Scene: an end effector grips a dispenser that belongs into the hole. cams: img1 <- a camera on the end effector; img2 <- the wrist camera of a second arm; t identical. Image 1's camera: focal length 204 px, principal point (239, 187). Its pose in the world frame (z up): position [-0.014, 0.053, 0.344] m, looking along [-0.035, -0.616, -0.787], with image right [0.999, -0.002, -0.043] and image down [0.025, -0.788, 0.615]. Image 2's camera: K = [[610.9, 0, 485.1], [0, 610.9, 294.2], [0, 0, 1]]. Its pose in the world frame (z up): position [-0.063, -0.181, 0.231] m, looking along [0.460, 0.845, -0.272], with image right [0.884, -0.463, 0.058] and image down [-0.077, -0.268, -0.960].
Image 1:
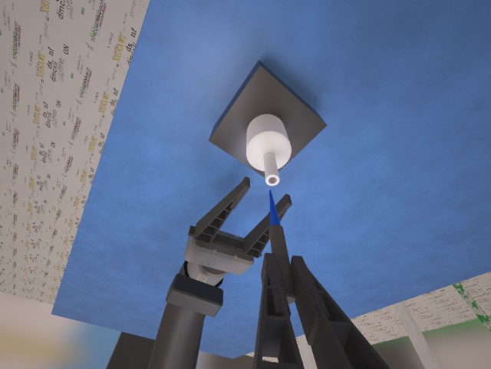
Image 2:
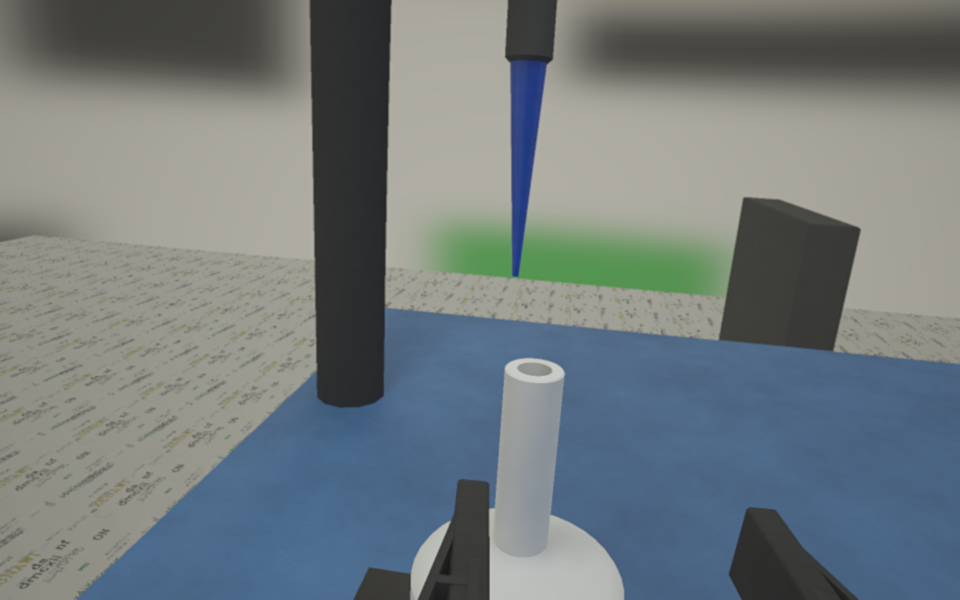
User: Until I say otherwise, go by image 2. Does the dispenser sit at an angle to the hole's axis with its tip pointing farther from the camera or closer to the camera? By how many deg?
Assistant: closer, 2 degrees

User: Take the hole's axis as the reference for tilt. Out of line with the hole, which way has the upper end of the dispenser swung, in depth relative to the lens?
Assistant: Away from the lens

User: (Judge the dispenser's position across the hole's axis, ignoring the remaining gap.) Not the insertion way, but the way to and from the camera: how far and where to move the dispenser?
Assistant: 1 mm closer to the camera

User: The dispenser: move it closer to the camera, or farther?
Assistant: Closer

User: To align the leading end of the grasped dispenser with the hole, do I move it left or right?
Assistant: right

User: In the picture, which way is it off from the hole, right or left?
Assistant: left

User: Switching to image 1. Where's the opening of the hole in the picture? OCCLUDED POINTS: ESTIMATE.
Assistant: (272, 180)

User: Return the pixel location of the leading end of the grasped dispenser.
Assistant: (270, 190)

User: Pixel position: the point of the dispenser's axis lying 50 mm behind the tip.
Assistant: (276, 232)

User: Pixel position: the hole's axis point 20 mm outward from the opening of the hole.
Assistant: (274, 193)

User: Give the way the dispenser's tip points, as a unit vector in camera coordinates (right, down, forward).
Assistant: [0.03, -0.58, 0.81]

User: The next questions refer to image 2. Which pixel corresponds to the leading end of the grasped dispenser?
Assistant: (515, 276)

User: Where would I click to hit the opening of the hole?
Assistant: (534, 369)

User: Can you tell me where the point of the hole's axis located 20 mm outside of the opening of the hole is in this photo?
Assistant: (541, 288)

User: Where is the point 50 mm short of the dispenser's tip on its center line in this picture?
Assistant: (529, 45)

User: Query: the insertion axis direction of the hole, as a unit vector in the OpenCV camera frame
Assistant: [-0.06, 0.96, 0.27]

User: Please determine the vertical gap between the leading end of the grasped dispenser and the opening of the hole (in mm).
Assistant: 22 mm

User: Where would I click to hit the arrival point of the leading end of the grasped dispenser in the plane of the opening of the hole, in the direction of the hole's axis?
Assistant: (508, 364)

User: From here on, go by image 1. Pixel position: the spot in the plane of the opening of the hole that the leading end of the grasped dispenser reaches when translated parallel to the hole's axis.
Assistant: (268, 176)

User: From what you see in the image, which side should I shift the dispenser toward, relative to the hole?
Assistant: The right

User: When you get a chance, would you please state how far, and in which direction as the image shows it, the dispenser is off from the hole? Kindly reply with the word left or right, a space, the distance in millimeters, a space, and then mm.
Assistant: left 4 mm
